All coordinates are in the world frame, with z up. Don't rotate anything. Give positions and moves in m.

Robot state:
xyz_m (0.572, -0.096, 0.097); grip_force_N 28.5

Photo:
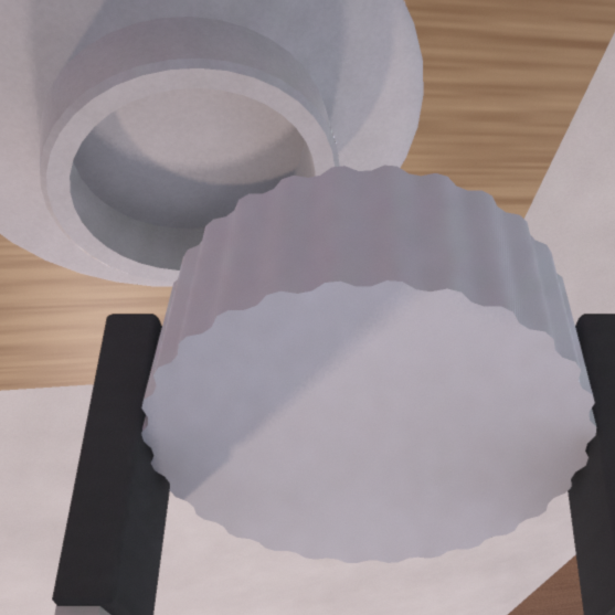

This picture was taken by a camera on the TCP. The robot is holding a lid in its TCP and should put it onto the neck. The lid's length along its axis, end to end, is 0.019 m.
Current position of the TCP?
(0.572, -0.096, 0.097)

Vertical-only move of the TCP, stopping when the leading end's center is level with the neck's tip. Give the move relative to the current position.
(0.000, 0.000, -0.034)

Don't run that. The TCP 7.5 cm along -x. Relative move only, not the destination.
(-0.075, 0.000, 0.000)
